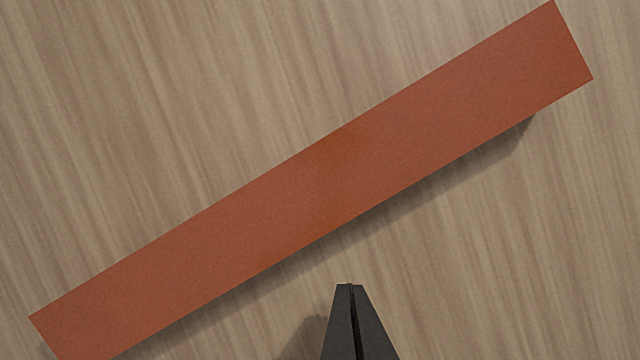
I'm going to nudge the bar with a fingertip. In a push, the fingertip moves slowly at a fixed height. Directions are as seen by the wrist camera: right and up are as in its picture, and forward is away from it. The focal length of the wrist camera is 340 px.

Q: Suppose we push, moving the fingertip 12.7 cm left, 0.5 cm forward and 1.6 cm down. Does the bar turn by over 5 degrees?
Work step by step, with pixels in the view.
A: The push goes from (348, 294) to (59, 326).
In the view, it goes mostly left.
The center of mass is at (295, 199).
The push's line passes below the center of mass.
Pushing left, below the center of mass, turns it clockwise.
Answer: Yes
